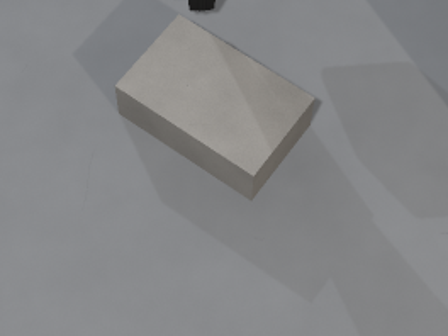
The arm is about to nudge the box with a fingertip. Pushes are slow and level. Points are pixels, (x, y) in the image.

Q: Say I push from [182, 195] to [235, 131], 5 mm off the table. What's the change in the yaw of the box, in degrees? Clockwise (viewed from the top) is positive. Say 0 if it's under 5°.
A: -28
